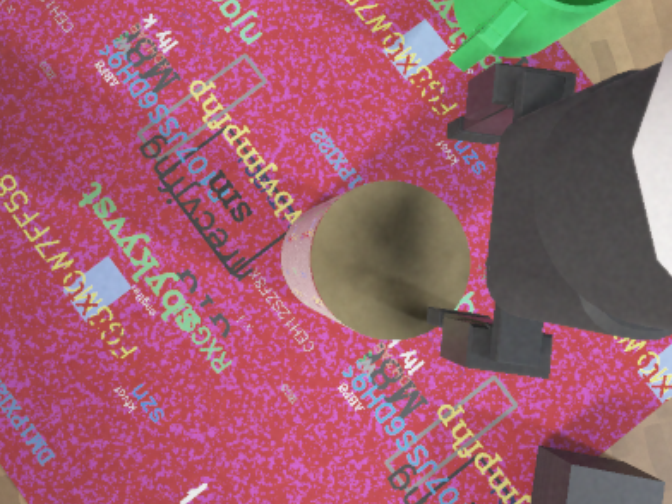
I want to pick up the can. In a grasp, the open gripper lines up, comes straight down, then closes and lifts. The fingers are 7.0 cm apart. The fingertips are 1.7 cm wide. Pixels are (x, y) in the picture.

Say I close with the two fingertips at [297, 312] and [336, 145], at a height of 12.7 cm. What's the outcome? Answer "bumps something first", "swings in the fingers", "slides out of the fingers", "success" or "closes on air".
closes on air
